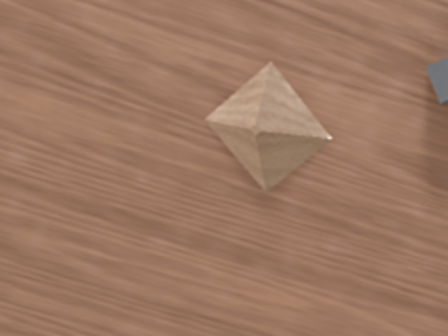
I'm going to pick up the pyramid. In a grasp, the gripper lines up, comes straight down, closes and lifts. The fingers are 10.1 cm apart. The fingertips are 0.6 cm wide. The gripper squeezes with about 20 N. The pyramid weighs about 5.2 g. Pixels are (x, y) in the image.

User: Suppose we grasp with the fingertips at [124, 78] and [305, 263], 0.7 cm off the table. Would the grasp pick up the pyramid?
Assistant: No
